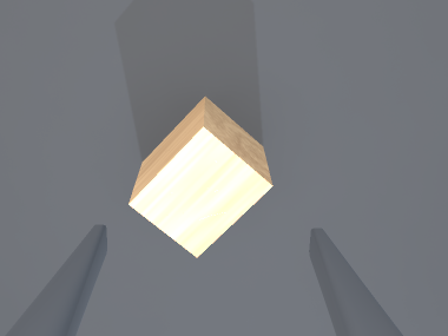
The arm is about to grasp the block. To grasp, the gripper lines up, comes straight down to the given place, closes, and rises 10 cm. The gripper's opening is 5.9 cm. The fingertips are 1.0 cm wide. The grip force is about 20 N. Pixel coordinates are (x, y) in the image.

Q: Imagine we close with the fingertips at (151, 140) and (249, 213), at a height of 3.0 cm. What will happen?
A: It's held firmly, and lifts cleanly.
